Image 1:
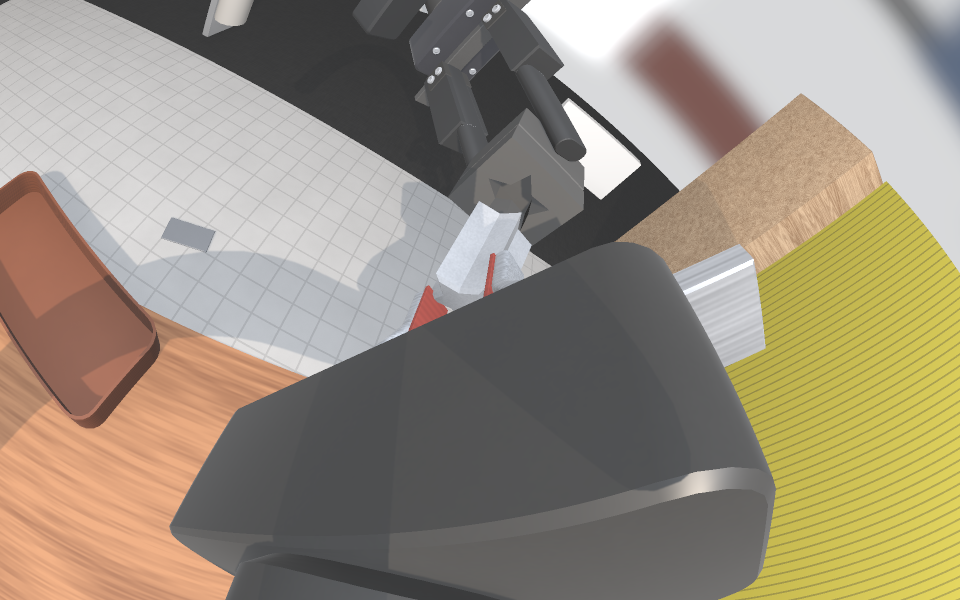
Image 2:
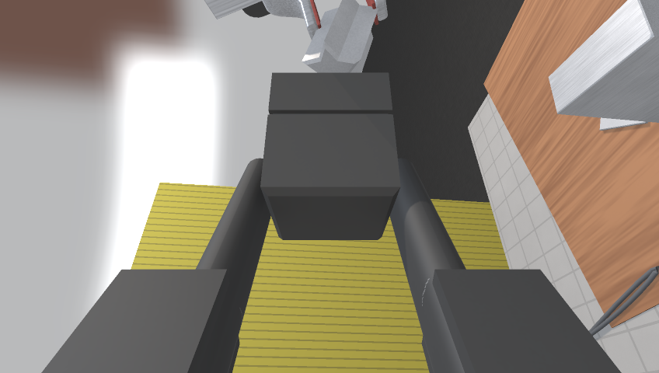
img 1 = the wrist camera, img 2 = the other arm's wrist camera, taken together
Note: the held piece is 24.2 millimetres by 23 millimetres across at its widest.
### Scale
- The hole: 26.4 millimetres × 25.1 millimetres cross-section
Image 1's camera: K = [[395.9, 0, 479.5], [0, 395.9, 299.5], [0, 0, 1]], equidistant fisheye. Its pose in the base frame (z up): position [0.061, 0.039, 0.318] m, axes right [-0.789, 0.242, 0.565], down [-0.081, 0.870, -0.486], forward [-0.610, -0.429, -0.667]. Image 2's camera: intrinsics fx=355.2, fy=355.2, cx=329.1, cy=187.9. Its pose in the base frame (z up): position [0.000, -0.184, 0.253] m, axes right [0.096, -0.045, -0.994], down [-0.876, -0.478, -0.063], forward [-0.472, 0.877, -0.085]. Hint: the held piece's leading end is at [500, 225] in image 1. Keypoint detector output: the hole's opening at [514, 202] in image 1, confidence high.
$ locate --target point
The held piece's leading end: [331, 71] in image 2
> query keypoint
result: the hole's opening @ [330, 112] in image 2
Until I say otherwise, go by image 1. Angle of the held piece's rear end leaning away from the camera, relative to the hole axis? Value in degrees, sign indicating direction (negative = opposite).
15
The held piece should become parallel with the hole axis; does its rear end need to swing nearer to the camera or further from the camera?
nearer
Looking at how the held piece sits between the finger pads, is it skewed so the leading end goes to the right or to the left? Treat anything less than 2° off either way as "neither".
right
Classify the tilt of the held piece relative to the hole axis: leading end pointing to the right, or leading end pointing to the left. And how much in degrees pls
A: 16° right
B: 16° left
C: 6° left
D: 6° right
D
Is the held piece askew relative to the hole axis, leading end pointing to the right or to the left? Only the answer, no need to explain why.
right
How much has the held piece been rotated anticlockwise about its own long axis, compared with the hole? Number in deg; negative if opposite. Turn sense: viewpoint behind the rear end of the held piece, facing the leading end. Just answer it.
-15
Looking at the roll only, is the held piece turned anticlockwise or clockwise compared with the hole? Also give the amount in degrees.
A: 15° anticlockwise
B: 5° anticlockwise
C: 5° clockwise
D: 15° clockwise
D
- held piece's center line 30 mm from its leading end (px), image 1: [466, 291]
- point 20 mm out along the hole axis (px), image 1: [505, 229]
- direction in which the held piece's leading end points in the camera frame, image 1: [0.38, -0.78, 0.50]
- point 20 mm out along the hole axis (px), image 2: [330, 72]
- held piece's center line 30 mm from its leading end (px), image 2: [350, 23]
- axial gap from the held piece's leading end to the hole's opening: 19.0 mm
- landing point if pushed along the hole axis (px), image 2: [332, 109]
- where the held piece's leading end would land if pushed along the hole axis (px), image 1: [509, 200]
